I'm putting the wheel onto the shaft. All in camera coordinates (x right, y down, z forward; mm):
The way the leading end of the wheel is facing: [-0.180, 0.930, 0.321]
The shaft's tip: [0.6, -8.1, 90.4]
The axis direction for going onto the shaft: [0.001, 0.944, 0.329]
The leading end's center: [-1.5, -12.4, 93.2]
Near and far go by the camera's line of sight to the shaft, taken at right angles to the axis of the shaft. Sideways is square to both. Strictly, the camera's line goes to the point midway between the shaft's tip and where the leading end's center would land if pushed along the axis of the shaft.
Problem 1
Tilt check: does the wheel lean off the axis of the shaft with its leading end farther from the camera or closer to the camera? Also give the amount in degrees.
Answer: 0.1° closer
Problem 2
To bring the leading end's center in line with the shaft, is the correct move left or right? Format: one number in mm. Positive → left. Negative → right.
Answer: -2.0
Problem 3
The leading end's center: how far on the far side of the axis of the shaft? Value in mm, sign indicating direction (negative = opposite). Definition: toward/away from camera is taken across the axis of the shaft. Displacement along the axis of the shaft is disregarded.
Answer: 4.1
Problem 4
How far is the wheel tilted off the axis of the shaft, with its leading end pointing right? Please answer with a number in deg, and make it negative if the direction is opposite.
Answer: -10.5
